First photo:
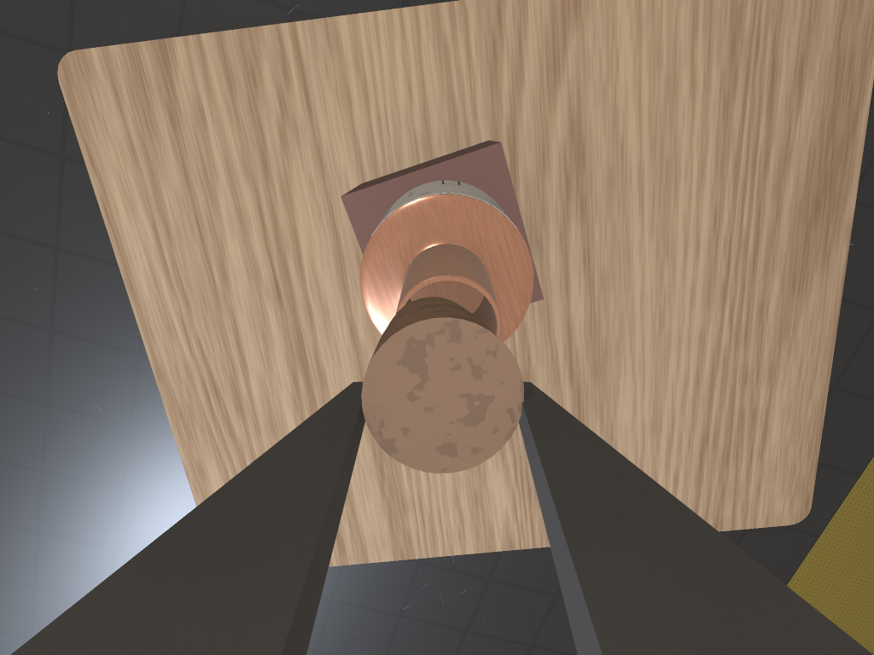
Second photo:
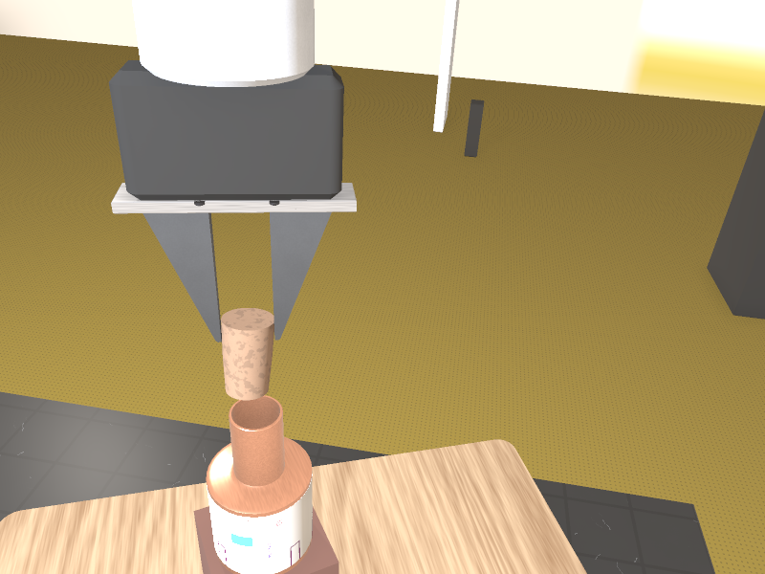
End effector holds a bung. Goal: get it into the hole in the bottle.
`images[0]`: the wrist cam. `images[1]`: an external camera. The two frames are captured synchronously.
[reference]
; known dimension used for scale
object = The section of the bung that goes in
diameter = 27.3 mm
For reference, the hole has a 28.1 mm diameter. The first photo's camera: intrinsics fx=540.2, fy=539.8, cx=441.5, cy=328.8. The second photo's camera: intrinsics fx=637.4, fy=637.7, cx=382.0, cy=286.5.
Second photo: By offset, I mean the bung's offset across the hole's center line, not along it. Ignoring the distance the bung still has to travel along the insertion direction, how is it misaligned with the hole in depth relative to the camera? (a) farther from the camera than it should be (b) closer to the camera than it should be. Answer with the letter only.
a
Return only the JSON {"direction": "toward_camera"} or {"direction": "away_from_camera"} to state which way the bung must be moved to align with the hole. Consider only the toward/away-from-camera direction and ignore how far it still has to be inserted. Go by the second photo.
{"direction": "toward_camera"}
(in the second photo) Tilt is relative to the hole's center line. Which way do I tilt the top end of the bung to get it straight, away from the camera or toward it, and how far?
Toward the camera, 8 degrees
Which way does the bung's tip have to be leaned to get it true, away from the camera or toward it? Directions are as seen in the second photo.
Away
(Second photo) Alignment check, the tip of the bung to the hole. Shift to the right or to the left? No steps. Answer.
right
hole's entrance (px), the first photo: (448, 328)
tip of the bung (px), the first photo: (432, 343)
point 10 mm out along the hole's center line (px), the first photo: (448, 340)
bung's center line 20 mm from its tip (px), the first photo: (436, 362)
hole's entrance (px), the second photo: (255, 411)
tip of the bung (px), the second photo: (247, 388)
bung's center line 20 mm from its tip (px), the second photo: (247, 357)
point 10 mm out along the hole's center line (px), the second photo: (255, 398)
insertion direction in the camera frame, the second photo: [-0.05, 0.85, 0.52]
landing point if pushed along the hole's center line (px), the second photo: (248, 410)
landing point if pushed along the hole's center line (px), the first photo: (433, 322)
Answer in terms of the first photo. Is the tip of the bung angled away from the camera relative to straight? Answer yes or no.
yes
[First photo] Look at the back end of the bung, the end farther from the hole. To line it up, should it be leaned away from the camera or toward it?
Away
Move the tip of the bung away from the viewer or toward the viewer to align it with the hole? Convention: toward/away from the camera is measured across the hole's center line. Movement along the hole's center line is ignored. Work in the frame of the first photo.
away
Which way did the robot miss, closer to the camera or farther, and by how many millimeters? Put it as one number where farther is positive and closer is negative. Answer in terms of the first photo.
-2 mm
